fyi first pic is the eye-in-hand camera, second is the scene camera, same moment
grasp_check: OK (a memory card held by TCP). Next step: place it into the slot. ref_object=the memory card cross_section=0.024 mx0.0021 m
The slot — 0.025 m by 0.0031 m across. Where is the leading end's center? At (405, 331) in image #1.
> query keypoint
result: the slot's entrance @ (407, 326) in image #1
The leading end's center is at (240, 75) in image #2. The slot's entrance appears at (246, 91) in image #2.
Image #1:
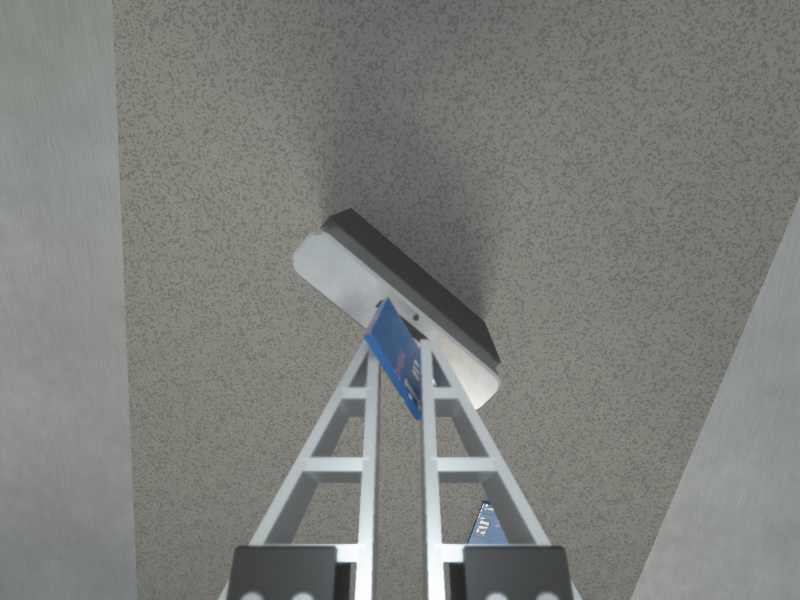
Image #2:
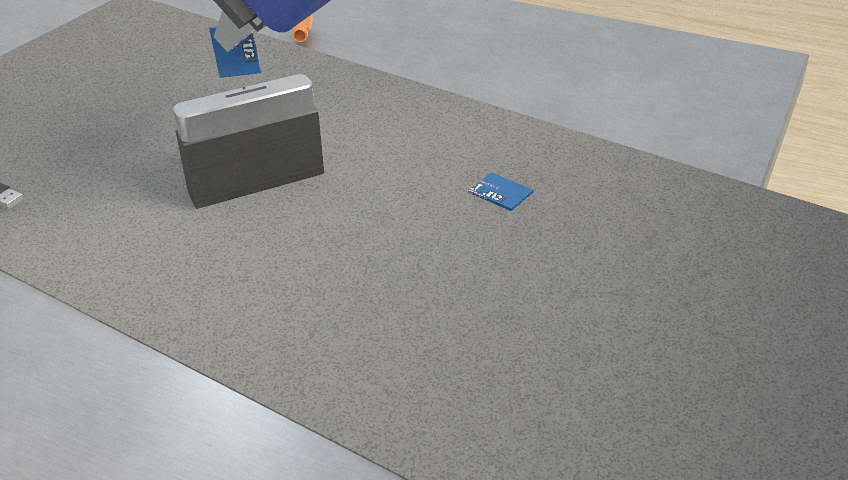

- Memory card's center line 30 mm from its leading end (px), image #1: (394, 374)
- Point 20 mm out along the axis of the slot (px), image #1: (404, 351)
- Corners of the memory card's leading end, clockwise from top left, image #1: (382, 299), (388, 296), (428, 362), (422, 365)
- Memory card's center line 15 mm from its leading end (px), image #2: (235, 52)
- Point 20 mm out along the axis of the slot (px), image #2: (241, 61)
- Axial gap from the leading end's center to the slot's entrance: 0.011 m
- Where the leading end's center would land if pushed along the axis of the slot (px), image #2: (242, 91)
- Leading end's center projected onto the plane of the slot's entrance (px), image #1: (407, 320)
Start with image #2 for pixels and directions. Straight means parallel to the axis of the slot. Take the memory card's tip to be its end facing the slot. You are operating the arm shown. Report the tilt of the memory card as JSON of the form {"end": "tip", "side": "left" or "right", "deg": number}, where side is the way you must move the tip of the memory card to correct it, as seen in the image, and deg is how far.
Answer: {"end": "tip", "side": "left", "deg": 2.5}
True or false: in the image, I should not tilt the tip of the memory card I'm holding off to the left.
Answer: False
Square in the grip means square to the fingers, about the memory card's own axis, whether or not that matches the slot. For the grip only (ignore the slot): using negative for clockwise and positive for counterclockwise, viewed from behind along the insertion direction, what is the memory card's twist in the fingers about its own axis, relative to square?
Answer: 30.6°
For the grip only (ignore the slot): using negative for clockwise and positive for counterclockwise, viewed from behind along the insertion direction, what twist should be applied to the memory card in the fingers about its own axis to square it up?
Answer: -30.6°
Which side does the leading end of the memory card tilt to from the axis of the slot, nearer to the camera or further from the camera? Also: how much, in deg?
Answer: Further, 0.7 deg
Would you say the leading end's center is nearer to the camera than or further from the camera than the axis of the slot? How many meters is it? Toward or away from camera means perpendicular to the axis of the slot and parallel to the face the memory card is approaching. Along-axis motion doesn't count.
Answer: Further, 0.001 m
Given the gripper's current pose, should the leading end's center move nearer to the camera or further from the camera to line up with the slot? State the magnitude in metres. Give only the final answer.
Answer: Nearer, 0.001 m
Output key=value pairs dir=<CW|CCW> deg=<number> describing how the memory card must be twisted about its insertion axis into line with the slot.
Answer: dir=CCW deg=19.0
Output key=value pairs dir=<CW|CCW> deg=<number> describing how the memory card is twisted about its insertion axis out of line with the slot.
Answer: dir=CW deg=19.0
